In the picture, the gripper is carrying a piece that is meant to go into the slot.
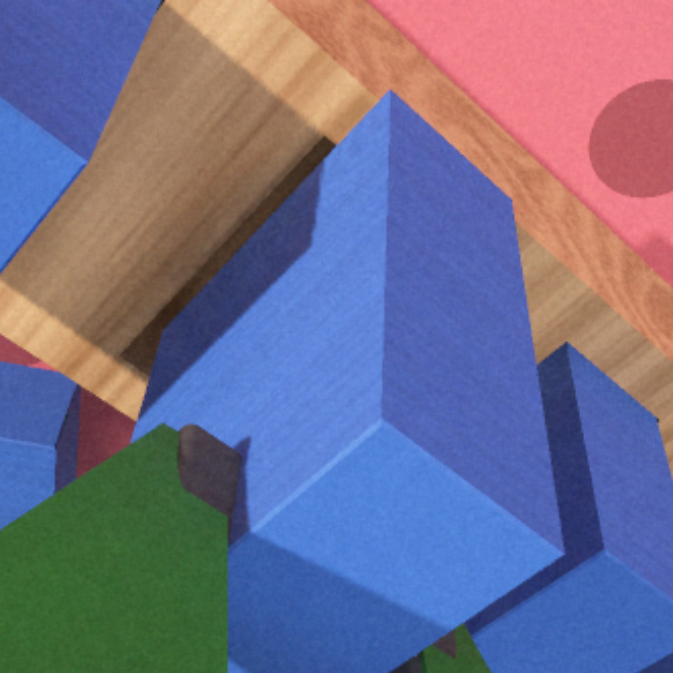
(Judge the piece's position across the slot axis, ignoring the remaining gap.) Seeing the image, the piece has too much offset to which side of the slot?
The right

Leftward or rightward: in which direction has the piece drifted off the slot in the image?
Rightward

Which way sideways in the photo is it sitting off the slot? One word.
right

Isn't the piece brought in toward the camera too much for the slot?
Yes
